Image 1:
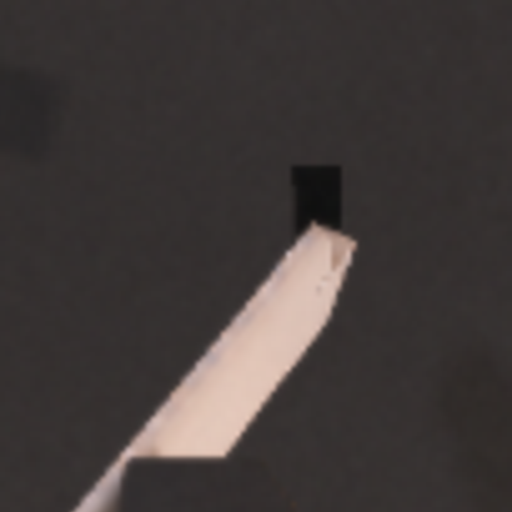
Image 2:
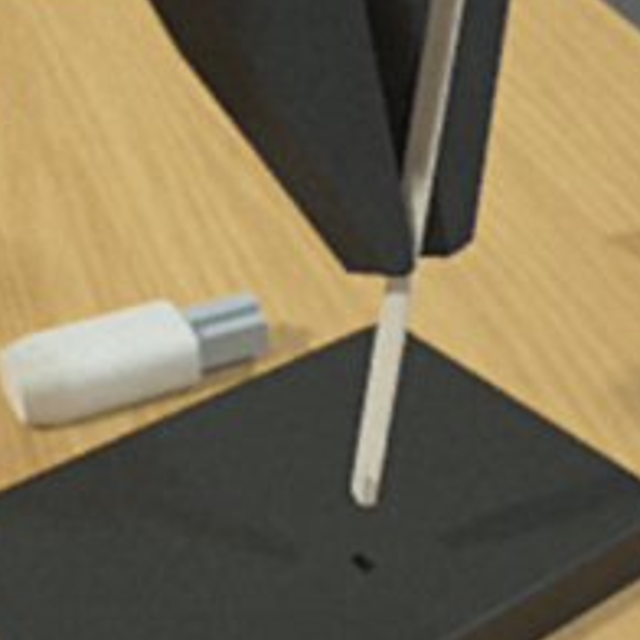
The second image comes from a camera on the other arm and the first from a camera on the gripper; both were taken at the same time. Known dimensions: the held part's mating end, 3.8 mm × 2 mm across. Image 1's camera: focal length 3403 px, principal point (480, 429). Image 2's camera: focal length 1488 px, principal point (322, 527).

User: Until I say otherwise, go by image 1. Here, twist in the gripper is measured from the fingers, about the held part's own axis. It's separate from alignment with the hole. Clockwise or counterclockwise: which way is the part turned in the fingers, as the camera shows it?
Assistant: clockwise

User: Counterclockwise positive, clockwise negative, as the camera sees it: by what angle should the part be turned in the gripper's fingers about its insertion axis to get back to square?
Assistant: 20°

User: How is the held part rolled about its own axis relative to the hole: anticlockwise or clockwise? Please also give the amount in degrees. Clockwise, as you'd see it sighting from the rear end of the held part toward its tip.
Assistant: 20° clockwise

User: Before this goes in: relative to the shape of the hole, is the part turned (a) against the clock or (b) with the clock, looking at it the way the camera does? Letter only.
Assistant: b

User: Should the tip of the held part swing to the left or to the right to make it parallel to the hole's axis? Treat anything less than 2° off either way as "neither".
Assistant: Left

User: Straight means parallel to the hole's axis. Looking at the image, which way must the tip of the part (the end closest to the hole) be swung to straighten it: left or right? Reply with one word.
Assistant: left

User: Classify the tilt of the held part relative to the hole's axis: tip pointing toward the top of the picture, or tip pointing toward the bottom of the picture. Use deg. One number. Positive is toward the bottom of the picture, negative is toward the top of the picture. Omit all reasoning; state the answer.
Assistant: 0

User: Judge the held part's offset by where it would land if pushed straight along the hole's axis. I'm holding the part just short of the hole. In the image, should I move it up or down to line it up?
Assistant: down

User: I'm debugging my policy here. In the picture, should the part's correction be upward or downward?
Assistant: Downward

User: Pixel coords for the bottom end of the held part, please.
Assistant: (321, 271)

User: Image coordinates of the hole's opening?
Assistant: (317, 209)

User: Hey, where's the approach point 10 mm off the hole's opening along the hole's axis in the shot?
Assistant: (306, 267)

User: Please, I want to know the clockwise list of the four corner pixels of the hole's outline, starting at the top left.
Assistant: (291, 166), (340, 166), (341, 251), (293, 251)

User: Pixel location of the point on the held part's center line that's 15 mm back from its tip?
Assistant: (242, 371)

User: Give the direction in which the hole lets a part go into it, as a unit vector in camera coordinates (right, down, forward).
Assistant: [0.00, -0.32, 0.95]

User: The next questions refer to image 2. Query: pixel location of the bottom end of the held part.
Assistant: (362, 497)

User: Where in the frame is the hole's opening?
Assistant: (362, 562)

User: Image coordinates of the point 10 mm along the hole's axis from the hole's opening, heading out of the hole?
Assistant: (363, 510)

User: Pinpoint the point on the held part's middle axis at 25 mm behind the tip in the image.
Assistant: (389, 341)

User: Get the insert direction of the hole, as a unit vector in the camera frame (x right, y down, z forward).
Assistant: [0.01, 0.77, 0.64]

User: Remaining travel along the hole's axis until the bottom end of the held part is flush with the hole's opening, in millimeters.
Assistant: 13 mm

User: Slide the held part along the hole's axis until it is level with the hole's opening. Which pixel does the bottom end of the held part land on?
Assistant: (361, 567)

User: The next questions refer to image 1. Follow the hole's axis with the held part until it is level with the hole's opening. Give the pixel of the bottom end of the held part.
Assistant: (333, 193)

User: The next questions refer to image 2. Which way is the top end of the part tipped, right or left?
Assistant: It's tipped right.

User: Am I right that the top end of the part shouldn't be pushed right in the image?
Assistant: Yes
